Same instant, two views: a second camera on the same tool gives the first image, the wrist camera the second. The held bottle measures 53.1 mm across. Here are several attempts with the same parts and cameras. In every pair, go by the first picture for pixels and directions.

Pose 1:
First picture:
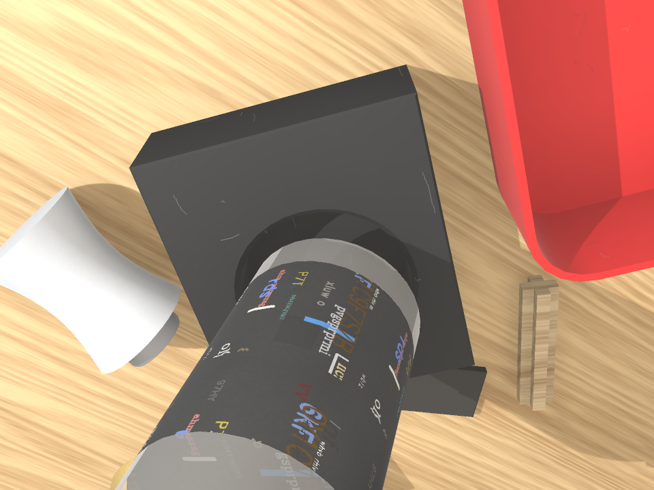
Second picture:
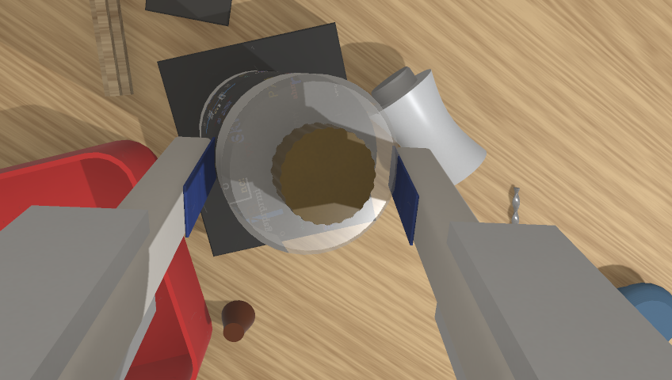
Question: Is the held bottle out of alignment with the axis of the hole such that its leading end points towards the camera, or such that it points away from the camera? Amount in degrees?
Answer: towards, 1°
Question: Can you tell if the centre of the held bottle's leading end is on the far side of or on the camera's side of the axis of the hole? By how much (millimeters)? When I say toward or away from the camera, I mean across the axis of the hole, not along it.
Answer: far side, 2 mm
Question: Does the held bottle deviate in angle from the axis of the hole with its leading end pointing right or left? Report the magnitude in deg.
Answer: right, 15°
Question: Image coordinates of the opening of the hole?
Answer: (326, 291)
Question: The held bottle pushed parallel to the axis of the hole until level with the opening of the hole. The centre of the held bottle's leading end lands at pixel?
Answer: (334, 297)

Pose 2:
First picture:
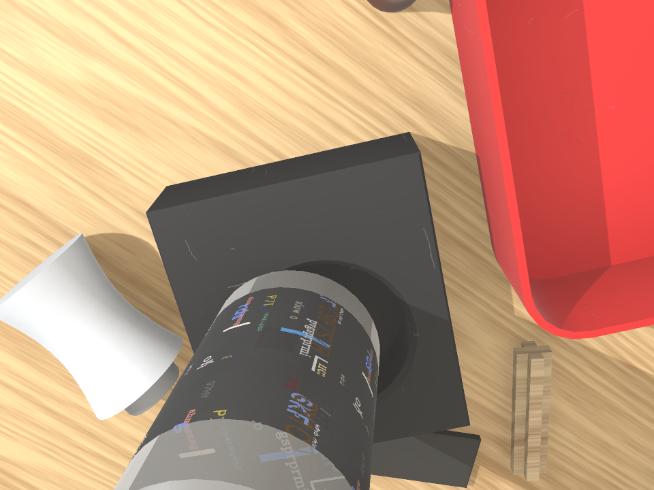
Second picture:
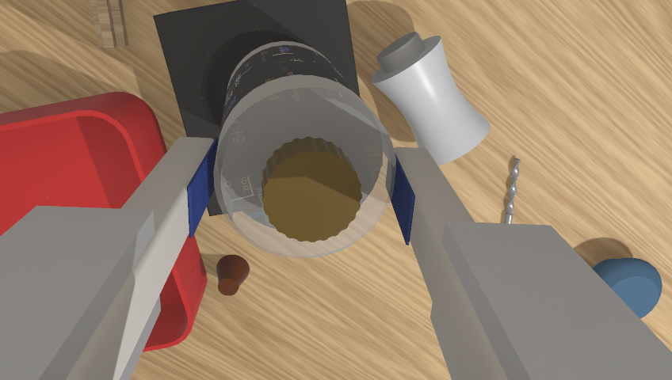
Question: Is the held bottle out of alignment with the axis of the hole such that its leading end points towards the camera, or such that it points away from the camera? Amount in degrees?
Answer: away, 1°
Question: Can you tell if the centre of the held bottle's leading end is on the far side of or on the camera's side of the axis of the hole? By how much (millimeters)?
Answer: 0 mm
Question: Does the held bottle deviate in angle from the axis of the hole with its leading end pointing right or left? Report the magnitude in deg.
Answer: right, 6°
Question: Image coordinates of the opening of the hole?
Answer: (327, 343)
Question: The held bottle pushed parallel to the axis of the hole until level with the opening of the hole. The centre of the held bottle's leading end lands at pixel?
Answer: (297, 340)
